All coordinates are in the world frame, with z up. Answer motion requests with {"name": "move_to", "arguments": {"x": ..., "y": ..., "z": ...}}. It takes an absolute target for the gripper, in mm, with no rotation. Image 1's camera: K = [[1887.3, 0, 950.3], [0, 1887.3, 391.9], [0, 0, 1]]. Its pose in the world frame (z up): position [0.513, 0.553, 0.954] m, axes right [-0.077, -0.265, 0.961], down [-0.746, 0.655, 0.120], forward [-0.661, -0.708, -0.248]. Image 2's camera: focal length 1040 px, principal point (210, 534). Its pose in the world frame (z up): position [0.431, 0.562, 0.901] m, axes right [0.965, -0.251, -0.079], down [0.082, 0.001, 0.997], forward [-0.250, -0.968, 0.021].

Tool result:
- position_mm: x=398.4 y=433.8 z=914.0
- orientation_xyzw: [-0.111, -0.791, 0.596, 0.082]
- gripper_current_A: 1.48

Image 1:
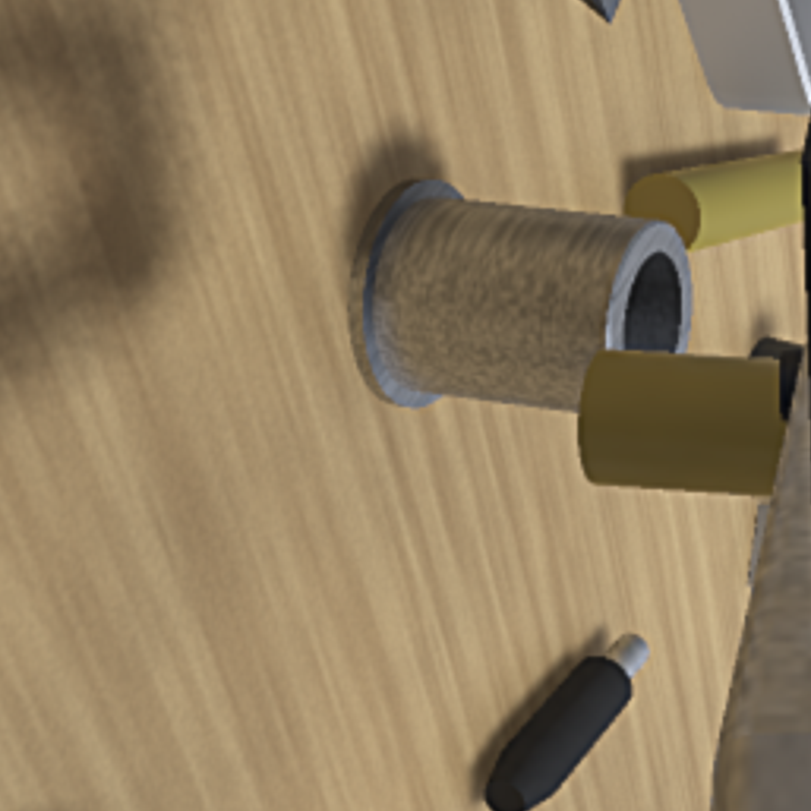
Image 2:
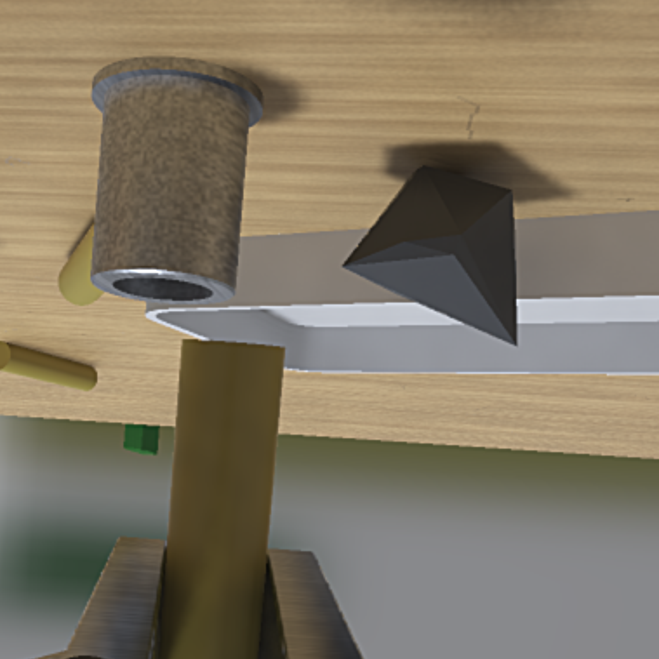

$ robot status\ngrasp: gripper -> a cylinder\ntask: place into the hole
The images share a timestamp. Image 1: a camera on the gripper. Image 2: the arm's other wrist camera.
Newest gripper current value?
1.48 A

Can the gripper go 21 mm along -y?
{"name": "move_to", "arguments": {"x": 398.4, "y": 412.8, "z": 914.0}}
